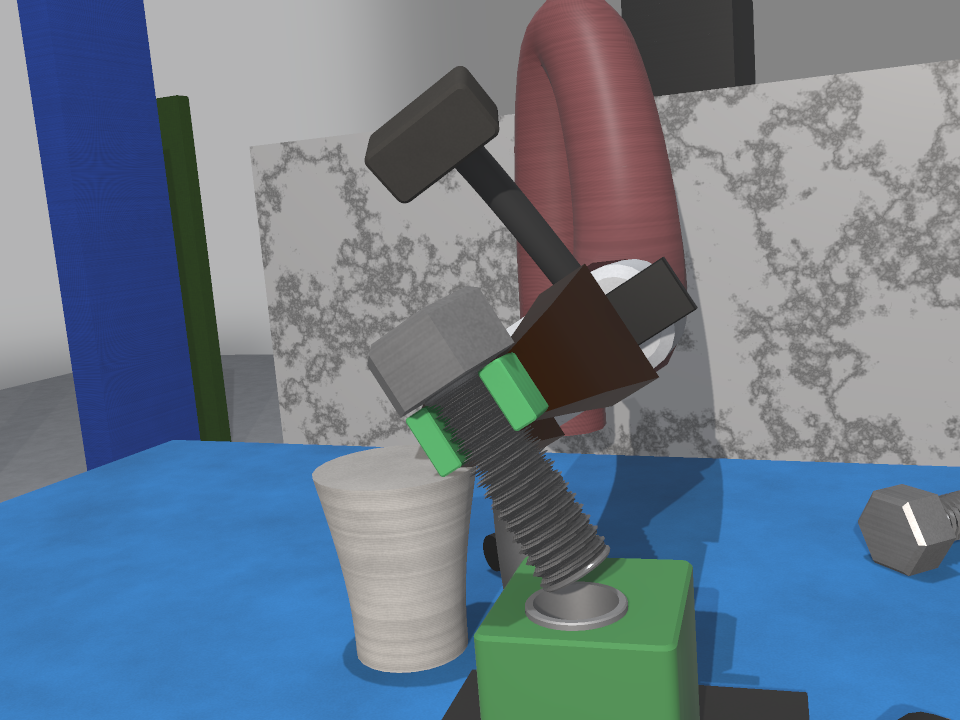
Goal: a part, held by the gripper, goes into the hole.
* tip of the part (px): (578, 570)
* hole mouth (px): (575, 601)
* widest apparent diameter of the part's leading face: 74 px
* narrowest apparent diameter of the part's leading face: 15 px
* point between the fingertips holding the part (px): (469, 419)
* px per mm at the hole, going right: 4.2
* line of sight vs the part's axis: 78.9°
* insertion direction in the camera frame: [0.08, 0.98, 0.16]
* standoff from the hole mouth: 6.2 mm
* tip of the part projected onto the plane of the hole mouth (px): (579, 594)
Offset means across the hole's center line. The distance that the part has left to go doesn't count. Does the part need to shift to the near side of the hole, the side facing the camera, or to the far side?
near
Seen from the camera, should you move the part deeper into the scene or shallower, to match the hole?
Shallower
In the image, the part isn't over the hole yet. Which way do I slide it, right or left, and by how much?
Left, 1.1 mm
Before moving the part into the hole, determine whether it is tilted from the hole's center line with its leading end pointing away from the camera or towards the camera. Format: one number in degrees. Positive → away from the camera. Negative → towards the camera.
-9.3
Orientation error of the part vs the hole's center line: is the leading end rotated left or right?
right
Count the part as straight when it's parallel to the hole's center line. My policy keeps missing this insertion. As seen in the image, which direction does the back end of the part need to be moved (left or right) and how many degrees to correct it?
Right, 29.1 degrees
